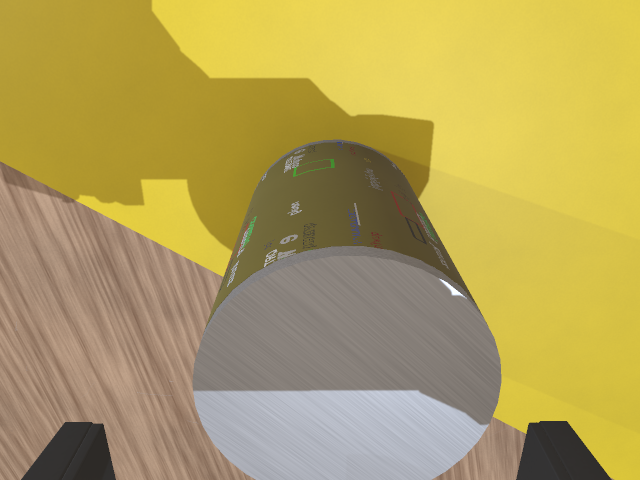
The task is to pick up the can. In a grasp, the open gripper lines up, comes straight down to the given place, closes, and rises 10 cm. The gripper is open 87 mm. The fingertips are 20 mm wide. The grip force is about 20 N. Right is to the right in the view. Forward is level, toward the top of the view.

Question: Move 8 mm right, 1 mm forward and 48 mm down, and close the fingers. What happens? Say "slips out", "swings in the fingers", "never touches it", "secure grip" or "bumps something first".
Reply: secure grip

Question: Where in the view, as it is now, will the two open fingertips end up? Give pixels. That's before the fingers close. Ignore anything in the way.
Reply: (198, 326) and (489, 326)

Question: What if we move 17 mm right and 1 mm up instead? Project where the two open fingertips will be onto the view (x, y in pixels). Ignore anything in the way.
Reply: (191, 459) and (601, 458)

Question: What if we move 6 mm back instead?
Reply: (117, 479) and (515, 477)
